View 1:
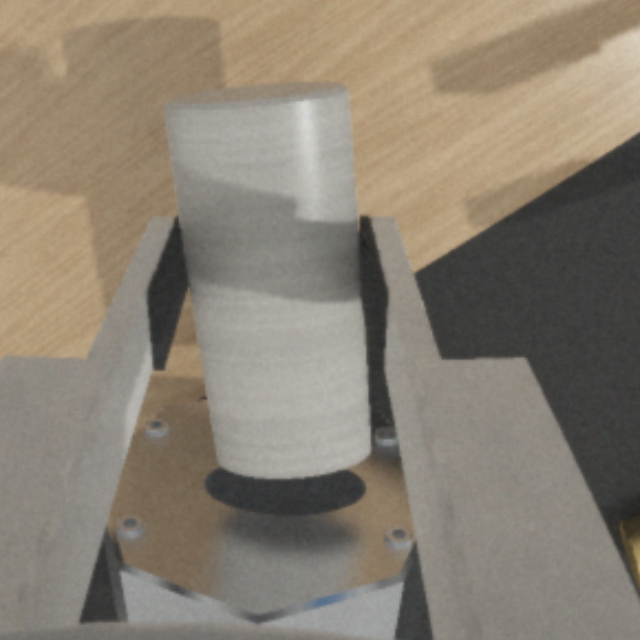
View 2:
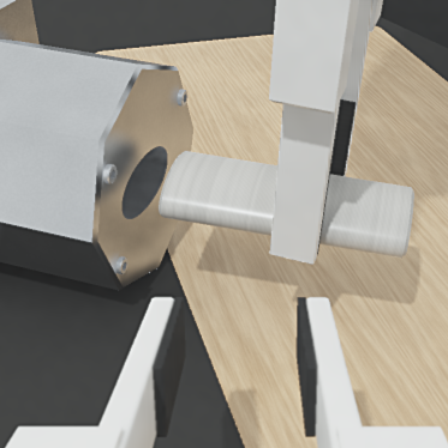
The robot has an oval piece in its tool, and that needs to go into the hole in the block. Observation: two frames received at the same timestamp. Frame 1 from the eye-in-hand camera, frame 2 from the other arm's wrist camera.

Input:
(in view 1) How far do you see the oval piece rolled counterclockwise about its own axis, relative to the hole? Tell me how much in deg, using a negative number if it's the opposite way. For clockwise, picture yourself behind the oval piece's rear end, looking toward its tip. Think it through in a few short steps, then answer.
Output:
Across its tip, its midline runs from (224, 462) to (365, 452)
Matched to the hole, that would run from (224, 461) to (365, 453)
So it's rolled about 1° counterclockwise
Final answer: 1
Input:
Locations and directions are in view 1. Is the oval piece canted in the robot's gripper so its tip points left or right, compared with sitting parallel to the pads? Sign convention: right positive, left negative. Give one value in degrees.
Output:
5
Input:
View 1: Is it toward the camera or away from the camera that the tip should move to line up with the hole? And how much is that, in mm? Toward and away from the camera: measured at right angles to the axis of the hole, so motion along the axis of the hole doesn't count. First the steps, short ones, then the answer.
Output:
View 1: tip at (294, 458), hole at (285, 485)
View 2: tip at (172, 182), hole at (146, 182)
Let g be the gap along the axis, d the offset away from view 1's camera, and s the offset to the right in view 1
s ≈ 2.0 mm
In view 1 it looks 6.3 mm out along the axis: 0.75 g + 0.66 d = 6.3
In view 2 it looks -1.5 mm across the axis (down is positive): 0.82 d + 0.57 s = -1.5
Solving: g = 11.2 mm, d = -3.2 mm
Final answer: 3.2 mm away
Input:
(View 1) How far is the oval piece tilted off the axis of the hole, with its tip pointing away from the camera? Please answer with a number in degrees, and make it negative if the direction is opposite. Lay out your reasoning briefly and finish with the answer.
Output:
If it were straight, the oval piece would be seen about 50° from end-on
It's seen about 53° from end-on
Its rear end leans 53 - 50 = 3° away from the camera, so its tip points toward the camera
Final answer: -3
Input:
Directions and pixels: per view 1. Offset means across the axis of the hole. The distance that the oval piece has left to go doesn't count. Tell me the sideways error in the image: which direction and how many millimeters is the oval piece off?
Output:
Right, 2.0 mm
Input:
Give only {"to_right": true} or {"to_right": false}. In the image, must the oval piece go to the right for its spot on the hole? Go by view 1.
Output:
{"to_right": false}
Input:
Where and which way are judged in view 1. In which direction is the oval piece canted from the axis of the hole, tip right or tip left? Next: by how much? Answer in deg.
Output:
7° right
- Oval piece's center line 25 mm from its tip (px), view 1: (283, 363)
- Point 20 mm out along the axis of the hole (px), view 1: (286, 418)
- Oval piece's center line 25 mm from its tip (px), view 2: (242, 194)
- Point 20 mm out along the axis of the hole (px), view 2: (198, 192)
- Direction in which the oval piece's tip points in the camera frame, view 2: [-0.98, -0.18, 0.11]
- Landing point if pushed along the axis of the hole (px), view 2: (142, 176)
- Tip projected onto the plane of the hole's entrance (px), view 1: (293, 495)
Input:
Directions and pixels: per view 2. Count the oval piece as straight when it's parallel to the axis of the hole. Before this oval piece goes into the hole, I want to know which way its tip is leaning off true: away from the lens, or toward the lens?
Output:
Toward the lens
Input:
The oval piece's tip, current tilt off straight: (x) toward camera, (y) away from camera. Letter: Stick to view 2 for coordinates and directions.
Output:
x
